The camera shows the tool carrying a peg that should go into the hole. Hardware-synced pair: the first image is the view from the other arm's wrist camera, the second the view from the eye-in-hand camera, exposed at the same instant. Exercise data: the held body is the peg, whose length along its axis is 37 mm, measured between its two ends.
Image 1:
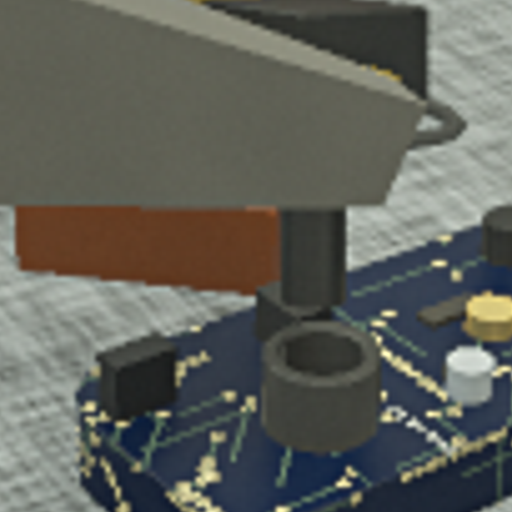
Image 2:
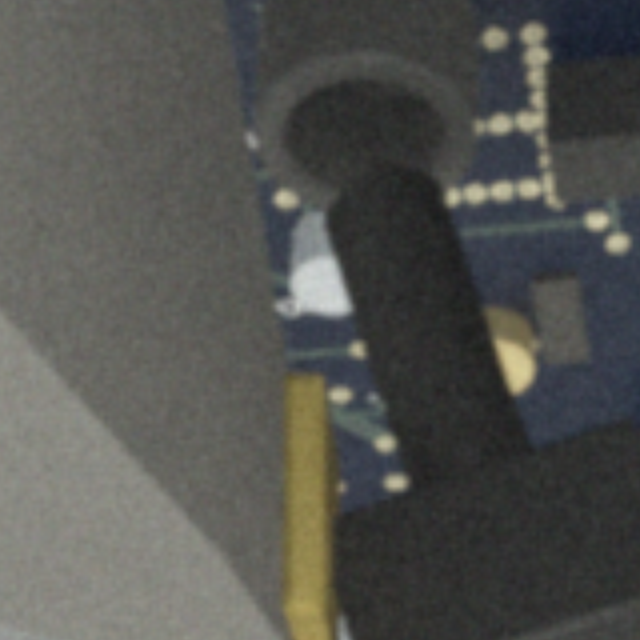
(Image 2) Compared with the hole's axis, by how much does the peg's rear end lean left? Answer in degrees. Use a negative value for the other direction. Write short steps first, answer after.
Tip at (383, 209)
30 mm back along its center line: (515, 601)
If it were straight, that would be at (374, 581)
The difference has a component of 143.5 px right
At about 16.48 px/mm, that's 143.5 / 16.48 = 8.7 mm
Its rear end leans asin(8.7 / 30) = 17° that way, so its tip points left
Answer: -17
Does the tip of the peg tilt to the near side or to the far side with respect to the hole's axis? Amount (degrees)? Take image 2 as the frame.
Near side, 8 degrees
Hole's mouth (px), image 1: (322, 350)
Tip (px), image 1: (313, 300)
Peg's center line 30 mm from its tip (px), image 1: (315, 62)
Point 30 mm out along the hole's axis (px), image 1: (329, 140)
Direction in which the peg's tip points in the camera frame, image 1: [-0.03, 0.98, 0.20]
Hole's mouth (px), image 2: (365, 142)
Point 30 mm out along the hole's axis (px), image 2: (354, 498)
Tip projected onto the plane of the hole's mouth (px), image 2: (385, 133)
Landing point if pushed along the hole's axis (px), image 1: (311, 346)
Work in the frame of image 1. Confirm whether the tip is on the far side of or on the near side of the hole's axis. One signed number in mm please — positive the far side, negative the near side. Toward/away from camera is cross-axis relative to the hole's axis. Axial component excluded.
0.8
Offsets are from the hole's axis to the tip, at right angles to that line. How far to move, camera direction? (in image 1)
0.8 mm toward the camera.
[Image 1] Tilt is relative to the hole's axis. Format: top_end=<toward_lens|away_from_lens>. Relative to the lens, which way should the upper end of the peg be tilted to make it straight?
top_end=toward_lens
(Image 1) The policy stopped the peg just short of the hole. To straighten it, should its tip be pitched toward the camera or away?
Its tip should be pitched away from the camera.
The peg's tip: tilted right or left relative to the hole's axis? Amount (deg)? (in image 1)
Right, 1 degree
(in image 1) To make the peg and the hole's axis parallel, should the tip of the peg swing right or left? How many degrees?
Left, 1 degree
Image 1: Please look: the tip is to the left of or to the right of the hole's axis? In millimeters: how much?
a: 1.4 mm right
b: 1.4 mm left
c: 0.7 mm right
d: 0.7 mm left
b
